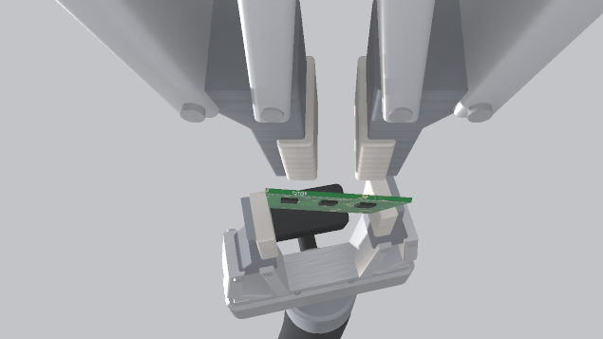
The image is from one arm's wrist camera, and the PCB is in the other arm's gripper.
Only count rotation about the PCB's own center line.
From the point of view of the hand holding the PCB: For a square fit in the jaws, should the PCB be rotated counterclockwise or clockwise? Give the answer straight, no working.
clockwise

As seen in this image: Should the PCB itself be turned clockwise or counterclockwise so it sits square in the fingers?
counterclockwise
